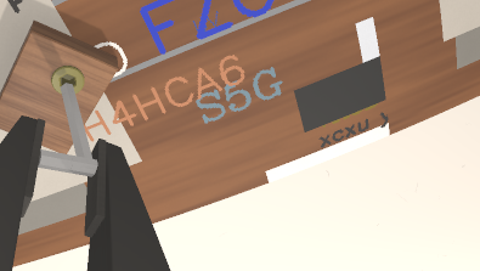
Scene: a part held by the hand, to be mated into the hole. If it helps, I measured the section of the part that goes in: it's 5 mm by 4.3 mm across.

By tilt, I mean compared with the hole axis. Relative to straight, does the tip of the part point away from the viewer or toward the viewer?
toward

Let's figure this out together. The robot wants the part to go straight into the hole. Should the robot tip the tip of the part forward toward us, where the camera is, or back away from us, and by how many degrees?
Back away from us, 2 degrees.

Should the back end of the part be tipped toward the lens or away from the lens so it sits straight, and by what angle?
Toward the lens, 2°

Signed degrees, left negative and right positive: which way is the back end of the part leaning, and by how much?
+11°
